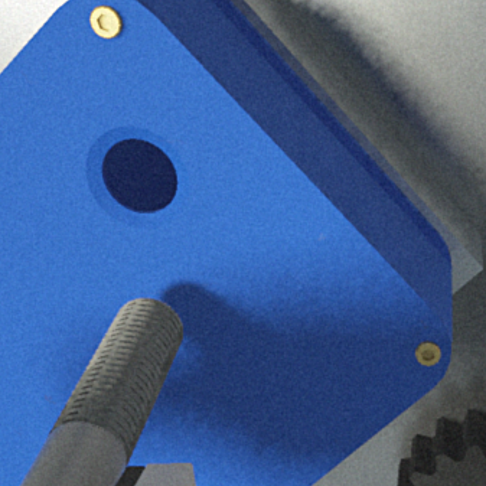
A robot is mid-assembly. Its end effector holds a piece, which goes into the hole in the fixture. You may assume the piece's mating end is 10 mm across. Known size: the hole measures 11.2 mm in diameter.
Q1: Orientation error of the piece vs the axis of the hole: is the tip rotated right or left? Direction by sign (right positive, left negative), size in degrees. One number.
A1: 0

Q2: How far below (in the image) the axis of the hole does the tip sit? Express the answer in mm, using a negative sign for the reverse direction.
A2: 19

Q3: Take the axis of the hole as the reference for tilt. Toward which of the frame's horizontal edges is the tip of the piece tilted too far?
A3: Toward the top edge

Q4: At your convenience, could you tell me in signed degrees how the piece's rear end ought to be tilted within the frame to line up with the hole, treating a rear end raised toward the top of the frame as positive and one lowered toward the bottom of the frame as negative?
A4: +5°

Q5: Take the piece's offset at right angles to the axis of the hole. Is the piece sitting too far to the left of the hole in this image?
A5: No

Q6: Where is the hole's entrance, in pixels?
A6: [137, 178]

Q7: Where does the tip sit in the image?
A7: [151, 325]

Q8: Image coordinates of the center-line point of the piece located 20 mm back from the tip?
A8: [116, 394]

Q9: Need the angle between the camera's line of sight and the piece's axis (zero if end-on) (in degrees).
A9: 31

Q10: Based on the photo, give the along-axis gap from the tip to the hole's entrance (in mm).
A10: 10

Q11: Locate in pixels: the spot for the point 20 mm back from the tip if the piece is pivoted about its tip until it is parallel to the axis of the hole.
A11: [113, 383]

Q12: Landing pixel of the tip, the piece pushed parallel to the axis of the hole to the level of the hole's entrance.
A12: [167, 301]
